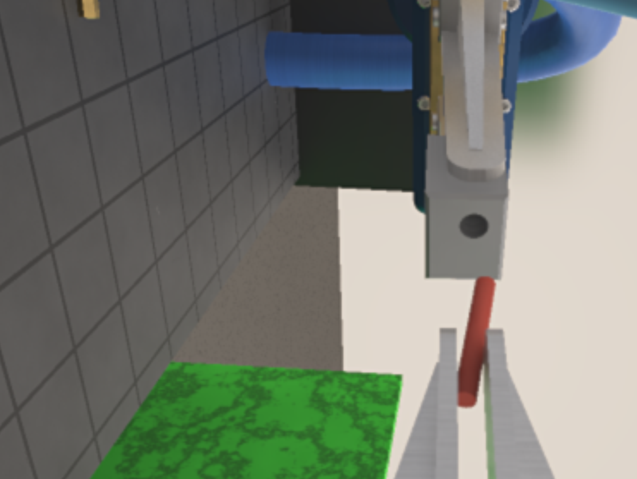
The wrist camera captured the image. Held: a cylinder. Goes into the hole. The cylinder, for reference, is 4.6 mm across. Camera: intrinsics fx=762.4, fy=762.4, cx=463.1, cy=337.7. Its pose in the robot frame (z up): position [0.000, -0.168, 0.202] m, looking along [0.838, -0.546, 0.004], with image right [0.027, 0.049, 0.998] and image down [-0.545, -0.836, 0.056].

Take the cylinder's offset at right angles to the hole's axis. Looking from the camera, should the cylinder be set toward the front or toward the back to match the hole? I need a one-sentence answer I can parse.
It should be set toward the front.

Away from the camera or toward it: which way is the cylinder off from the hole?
away

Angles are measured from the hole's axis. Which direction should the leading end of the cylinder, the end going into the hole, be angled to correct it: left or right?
left

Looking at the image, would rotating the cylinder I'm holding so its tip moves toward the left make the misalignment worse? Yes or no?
No

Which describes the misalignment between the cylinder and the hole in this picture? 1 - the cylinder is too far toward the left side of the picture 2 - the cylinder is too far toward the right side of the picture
2

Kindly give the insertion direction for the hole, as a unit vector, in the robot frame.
[0.99, 0.16, -0.05]

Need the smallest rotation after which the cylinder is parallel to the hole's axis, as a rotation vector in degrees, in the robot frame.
[-2, 8, -4]

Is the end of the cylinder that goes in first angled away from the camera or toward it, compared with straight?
toward

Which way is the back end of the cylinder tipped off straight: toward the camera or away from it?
The back end is tipped away from the camera.

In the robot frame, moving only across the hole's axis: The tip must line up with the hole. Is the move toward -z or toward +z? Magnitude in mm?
2.7 mm -z

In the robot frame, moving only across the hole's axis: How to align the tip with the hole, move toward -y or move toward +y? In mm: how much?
8.7 mm +y
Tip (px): (485, 284)
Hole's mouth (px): (474, 226)
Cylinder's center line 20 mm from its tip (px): (473, 349)
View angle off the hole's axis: 34°
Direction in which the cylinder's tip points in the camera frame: [0.14, -0.71, 0.69]
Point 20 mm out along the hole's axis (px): (476, 282)
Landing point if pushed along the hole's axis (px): (483, 259)
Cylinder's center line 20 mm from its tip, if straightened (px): (489, 346)
